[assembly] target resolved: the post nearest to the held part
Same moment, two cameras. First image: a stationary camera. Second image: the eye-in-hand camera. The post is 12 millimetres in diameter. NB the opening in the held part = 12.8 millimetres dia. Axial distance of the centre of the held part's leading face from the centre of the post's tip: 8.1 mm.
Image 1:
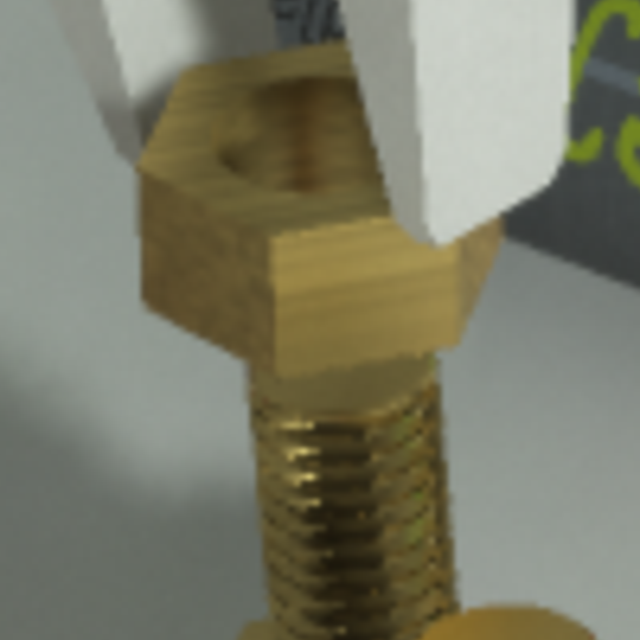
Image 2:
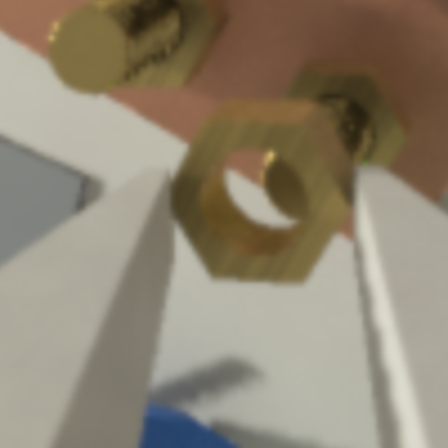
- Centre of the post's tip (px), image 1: [341, 359]
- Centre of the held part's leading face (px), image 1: [323, 279]
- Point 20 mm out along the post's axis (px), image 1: [316, 76]
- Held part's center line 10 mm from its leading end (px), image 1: [318, 137]
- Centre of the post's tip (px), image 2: [305, 182]
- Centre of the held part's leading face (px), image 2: [275, 177]
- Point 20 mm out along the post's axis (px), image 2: [274, 232]
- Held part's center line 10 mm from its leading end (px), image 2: [254, 203]
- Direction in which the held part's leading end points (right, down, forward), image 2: [0.13, -0.34, 0.93]
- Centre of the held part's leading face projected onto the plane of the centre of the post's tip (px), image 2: [288, 159]
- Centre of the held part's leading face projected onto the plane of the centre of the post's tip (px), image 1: [333, 393]
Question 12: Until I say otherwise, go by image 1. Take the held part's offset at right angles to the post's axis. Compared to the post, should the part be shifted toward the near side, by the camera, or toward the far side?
Toward the far side, 3.6 mm.
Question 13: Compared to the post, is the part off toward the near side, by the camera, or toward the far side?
Toward the near side, 3.6 mm.
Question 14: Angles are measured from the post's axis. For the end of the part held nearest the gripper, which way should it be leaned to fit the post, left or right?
left
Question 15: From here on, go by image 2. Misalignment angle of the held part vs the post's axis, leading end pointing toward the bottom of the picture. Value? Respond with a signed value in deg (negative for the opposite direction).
-1
